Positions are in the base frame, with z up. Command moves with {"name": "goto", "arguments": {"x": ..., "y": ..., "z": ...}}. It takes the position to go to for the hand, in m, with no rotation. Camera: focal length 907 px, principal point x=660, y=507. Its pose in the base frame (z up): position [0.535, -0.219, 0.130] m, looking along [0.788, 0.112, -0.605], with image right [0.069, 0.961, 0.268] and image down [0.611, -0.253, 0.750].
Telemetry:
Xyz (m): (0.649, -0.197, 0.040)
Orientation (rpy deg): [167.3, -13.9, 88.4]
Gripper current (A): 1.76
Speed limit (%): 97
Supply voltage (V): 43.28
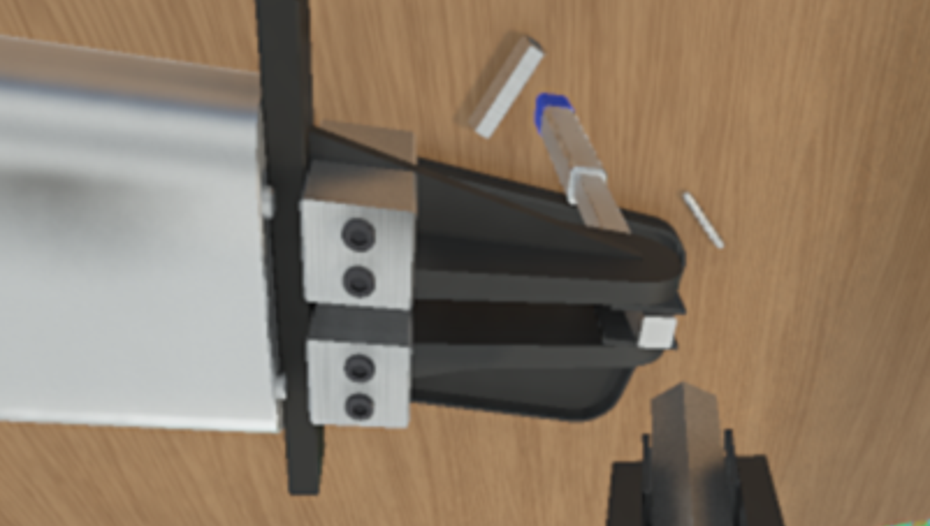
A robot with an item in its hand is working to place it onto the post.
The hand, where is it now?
(0.649, -0.197, 0.040)
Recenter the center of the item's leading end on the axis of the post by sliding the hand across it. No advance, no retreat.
{"name": "goto", "arguments": {"x": 0.646, "y": -0.196, "z": 0.039}}
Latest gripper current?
1.76 A
